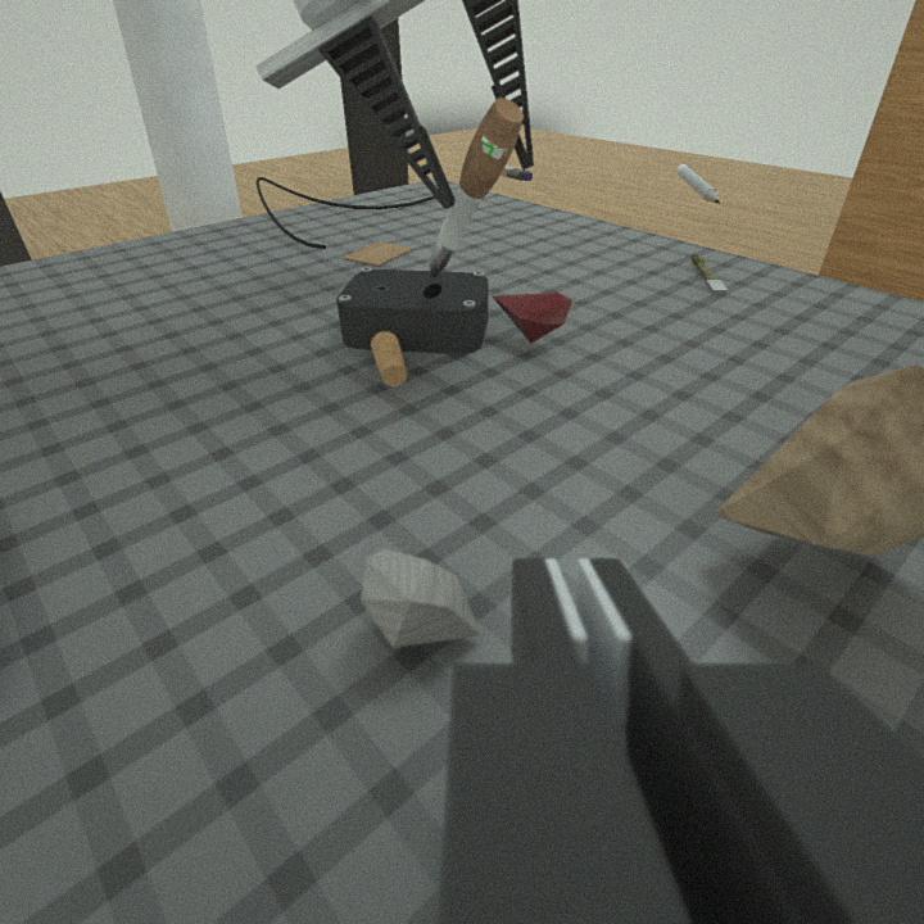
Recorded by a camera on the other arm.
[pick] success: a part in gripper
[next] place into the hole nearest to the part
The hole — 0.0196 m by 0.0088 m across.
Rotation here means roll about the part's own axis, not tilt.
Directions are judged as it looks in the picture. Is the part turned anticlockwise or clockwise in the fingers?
clockwise
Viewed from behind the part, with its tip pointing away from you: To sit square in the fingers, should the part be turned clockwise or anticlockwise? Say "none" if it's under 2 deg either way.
anticlockwise
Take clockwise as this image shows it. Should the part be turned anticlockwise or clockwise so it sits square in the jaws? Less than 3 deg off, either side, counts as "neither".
anticlockwise
